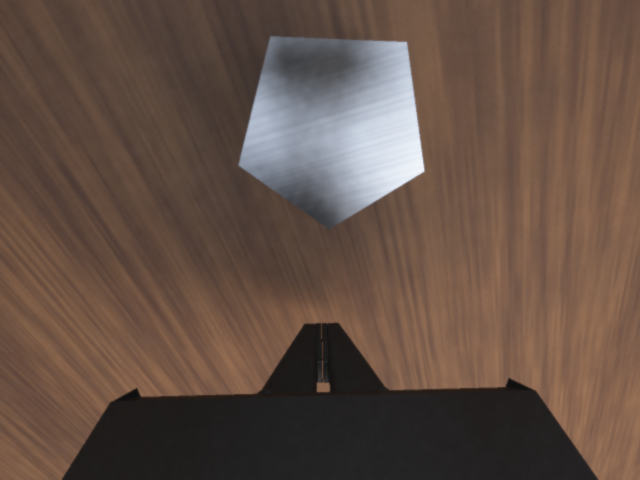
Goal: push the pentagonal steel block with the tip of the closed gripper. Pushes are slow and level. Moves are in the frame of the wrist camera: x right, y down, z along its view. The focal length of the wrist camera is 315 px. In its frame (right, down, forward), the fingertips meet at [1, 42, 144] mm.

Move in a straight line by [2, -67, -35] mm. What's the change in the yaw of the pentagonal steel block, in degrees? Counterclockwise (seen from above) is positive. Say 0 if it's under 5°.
0
